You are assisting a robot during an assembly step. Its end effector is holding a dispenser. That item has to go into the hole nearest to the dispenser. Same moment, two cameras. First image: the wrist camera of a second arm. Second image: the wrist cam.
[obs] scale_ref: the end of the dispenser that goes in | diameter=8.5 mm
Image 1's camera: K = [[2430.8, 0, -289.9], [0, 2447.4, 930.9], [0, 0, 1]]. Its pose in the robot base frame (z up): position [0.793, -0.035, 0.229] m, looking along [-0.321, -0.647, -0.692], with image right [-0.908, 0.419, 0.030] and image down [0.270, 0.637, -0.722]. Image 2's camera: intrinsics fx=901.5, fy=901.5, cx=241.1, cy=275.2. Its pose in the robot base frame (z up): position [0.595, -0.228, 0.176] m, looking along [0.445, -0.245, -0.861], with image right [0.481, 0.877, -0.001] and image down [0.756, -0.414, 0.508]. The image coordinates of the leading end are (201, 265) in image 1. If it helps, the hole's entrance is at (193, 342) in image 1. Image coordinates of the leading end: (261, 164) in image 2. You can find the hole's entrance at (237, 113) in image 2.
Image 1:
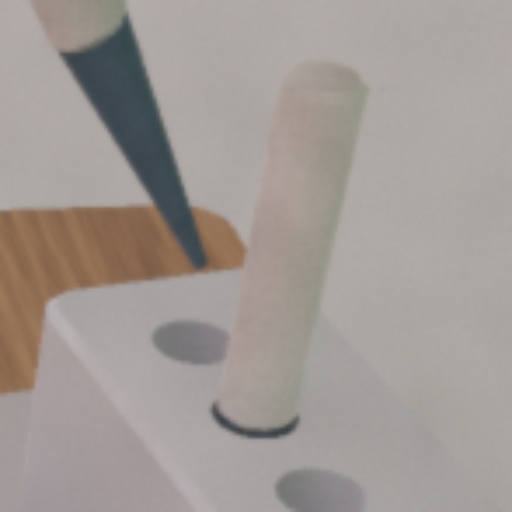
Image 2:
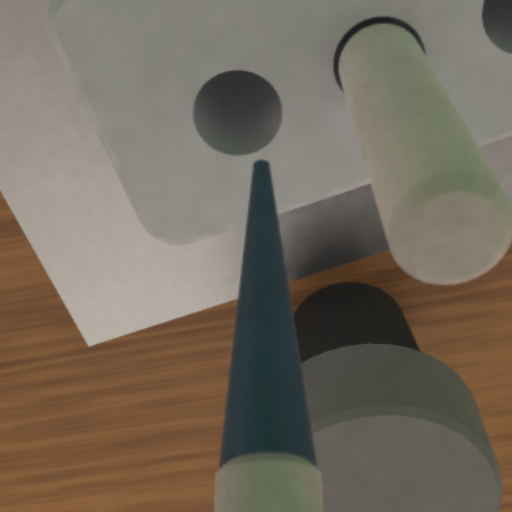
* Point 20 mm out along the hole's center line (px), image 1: (222, 187)
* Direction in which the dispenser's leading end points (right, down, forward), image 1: [0.50, 0.65, 0.58]
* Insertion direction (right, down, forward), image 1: [-0.03, 0.72, 0.69]
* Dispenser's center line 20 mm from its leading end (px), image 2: (265, 342)
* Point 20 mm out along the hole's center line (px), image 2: (236, 188)
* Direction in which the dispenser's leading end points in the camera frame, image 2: [-0.01, -0.88, 0.47]
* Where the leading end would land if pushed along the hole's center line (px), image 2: (259, 124)
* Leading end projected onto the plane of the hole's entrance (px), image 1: (185, 352)
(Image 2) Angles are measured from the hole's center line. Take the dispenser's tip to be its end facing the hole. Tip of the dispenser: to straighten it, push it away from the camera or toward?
Away
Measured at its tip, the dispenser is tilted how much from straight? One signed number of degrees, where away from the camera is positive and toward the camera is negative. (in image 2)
-31.5°
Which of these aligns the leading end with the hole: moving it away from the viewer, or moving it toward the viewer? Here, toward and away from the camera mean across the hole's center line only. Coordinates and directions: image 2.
Toward
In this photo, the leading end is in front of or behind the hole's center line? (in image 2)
Behind
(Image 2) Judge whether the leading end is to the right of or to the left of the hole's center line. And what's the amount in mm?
2.5 mm right
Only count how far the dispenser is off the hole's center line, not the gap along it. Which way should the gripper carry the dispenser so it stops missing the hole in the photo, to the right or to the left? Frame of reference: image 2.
It should carry it to the left.
